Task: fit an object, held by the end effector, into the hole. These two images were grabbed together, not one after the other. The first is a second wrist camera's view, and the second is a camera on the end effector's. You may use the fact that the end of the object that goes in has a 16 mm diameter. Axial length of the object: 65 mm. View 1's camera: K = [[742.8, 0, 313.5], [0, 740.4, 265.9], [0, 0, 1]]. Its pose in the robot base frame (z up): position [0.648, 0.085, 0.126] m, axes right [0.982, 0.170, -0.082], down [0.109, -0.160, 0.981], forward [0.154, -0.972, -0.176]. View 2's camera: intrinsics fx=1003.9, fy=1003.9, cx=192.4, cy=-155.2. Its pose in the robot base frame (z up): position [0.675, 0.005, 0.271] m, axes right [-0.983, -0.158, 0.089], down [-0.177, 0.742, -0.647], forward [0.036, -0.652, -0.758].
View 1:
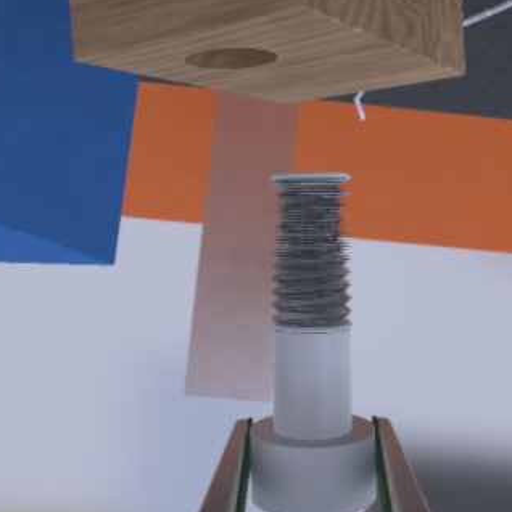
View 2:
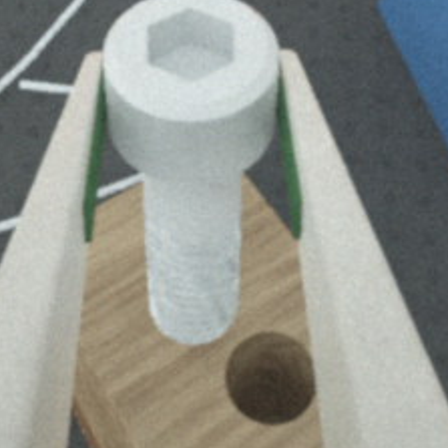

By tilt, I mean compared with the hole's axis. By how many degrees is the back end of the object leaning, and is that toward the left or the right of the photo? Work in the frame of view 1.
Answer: 3°, toward the left.
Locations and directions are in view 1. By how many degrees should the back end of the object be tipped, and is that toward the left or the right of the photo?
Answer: 3°, toward the right.
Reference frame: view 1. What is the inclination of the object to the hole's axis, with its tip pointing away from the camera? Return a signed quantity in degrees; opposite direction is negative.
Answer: -2
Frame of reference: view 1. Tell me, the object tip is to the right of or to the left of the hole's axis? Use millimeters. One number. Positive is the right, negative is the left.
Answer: 13
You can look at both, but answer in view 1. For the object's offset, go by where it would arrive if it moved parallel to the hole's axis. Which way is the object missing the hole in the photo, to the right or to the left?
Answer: It's missing it to the right.
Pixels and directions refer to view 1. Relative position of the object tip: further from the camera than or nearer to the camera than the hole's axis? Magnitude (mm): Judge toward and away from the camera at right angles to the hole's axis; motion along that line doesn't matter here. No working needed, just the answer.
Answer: Further, 2 mm
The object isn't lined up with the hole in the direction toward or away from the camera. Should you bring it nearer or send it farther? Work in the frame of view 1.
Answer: Nearer
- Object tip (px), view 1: (310, 173)
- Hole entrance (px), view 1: (231, 59)
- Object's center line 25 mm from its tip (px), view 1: (311, 302)
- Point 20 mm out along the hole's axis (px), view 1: (238, 166)
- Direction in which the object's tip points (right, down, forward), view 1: [-0.01, -1.00, -0.08]
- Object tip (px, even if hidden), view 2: (193, 303)
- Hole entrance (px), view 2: (271, 376)
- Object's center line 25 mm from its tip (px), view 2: (192, 217)
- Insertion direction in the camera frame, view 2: [0.05, 0.80, 0.59]
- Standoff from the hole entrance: 22 mm
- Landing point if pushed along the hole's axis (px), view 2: (199, 364)
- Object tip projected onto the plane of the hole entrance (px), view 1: (303, 58)
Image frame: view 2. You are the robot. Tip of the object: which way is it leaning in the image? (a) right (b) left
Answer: b
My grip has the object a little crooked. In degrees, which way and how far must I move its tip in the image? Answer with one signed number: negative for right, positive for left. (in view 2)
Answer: -3°
